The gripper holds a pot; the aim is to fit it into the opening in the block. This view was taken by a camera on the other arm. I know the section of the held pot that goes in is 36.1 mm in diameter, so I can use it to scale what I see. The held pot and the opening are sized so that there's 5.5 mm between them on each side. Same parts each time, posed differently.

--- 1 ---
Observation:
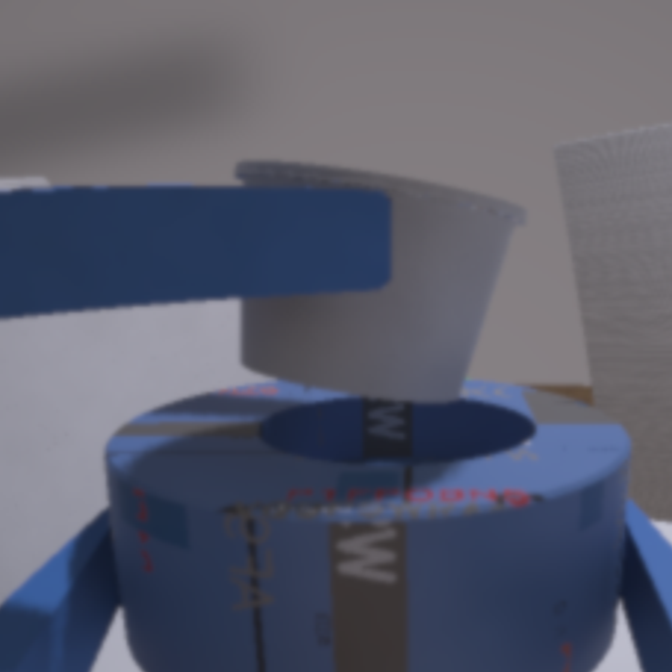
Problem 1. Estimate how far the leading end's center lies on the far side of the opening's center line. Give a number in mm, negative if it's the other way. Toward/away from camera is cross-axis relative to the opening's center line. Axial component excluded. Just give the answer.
-3.2

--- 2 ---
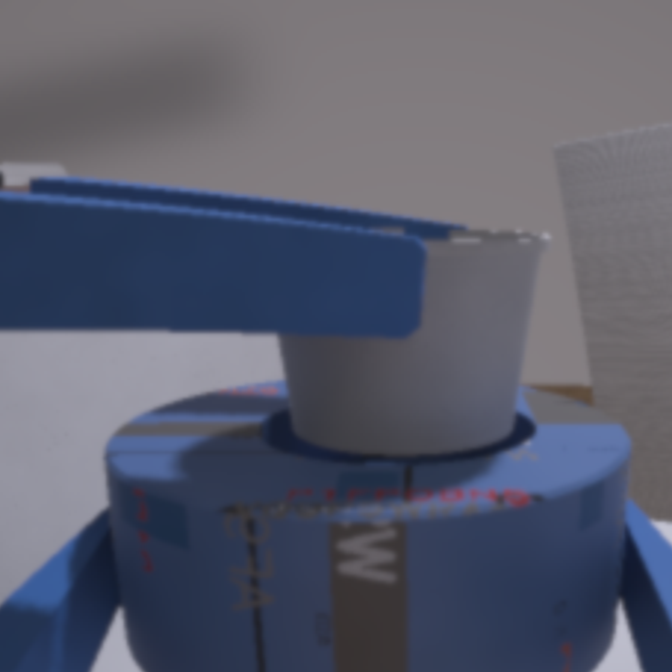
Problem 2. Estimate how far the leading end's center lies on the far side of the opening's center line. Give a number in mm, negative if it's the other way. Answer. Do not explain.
-2.7
